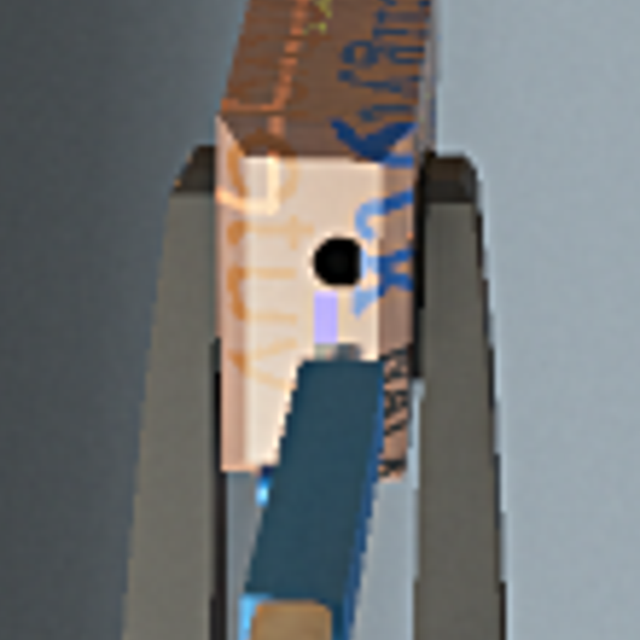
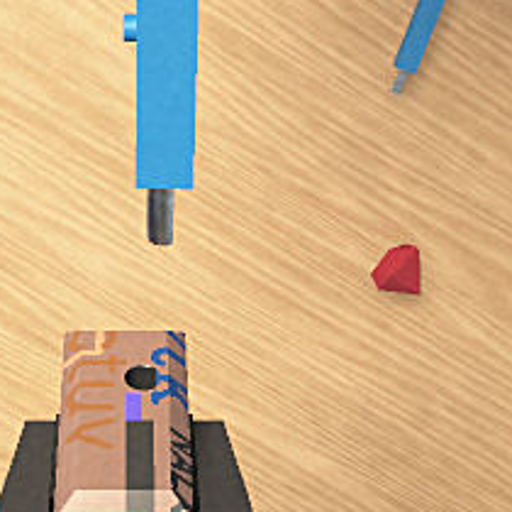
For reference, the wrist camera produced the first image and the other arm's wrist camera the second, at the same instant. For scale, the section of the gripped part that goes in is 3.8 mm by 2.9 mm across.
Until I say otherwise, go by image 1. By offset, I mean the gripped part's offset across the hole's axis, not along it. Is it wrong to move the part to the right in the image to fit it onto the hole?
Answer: Yes

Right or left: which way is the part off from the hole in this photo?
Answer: It's off to the right.

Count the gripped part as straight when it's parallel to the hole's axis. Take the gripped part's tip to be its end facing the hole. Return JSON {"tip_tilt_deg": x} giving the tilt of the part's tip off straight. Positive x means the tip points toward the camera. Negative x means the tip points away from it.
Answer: {"tip_tilt_deg": -8}

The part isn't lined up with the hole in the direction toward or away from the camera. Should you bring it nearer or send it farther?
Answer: Farther

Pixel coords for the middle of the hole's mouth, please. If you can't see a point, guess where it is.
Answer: [340, 262]

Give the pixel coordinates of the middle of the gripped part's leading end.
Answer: [349, 364]

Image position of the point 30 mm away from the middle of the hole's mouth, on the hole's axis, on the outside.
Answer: [309, 445]

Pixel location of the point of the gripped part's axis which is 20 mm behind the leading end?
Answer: [329, 463]

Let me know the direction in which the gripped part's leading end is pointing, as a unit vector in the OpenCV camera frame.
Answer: [0.12, -0.39, 0.91]

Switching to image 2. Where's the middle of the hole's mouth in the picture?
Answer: [143, 377]

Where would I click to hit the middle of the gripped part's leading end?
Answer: [163, 238]

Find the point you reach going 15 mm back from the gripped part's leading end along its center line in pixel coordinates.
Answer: [165, 111]

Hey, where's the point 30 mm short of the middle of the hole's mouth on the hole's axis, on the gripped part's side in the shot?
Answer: [145, 164]

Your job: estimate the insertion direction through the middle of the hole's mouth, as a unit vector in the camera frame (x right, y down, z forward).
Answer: [0.00, 0.75, 0.66]

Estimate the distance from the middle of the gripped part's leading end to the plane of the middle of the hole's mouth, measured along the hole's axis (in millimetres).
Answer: 19.5

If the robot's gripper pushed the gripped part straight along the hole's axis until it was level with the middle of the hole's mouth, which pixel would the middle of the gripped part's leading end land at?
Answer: [160, 371]

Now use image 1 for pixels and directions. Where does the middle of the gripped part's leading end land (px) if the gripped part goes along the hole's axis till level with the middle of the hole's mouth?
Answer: [366, 250]

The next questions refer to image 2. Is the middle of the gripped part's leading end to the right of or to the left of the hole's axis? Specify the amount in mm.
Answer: 2.0 mm right

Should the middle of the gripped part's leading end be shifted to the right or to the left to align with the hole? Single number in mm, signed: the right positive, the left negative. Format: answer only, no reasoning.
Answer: -2.0

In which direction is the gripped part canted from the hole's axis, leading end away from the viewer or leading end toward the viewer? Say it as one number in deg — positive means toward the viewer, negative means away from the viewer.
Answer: +8

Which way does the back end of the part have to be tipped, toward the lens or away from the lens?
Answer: Toward the lens

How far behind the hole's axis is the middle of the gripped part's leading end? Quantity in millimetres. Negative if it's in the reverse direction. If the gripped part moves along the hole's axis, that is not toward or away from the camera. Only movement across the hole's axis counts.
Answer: +1.2

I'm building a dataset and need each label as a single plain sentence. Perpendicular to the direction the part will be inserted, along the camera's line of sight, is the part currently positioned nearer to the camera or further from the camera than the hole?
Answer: It is positioned further from the camera.
